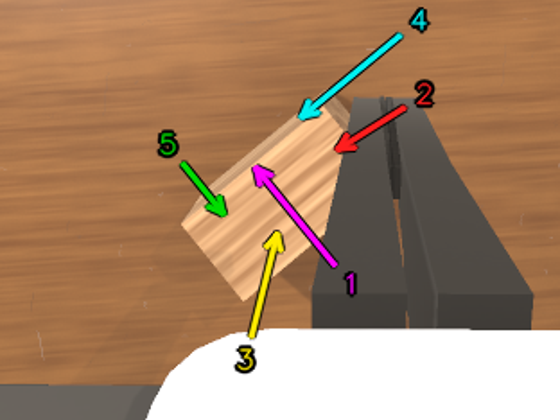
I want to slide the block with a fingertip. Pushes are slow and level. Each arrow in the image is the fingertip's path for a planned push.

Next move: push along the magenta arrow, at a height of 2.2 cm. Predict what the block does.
It slides, and turns clockwise by about 45° (seen from above).
